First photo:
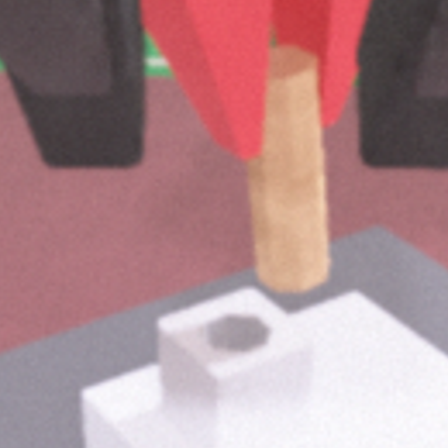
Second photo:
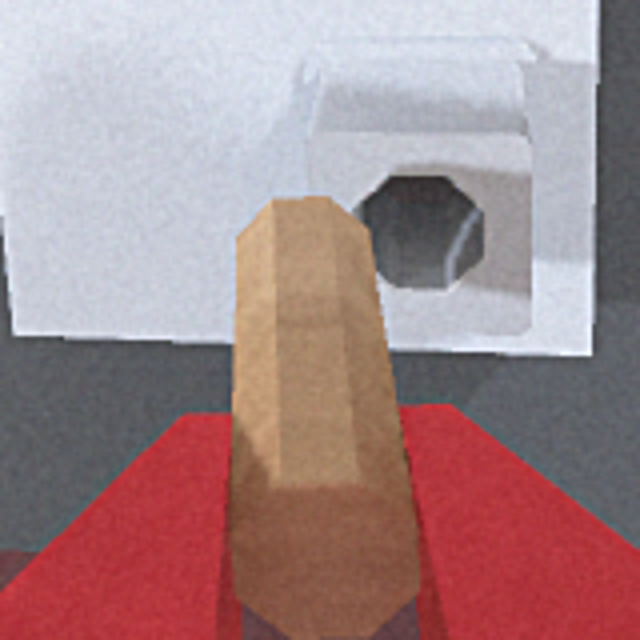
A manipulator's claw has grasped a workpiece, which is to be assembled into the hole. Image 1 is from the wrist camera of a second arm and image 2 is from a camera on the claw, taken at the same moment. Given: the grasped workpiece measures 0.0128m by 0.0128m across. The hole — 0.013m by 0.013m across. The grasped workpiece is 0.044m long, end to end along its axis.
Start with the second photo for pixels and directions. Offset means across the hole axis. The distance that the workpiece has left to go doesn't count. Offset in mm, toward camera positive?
1.9 mm
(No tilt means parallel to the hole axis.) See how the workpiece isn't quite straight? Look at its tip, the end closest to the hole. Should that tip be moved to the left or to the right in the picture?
Right
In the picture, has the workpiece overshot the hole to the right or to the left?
It has overshot to the left.
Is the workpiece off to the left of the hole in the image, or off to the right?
It's off to the left.
